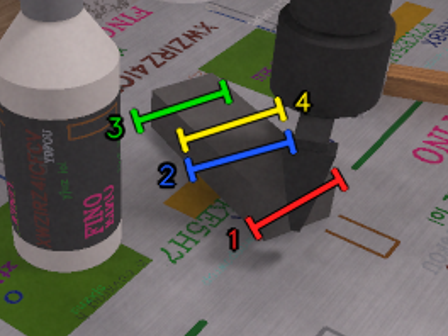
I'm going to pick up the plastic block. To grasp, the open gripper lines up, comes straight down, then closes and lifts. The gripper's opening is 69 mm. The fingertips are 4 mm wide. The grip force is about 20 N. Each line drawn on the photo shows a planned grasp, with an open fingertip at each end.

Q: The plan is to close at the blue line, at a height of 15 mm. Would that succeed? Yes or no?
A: Yes
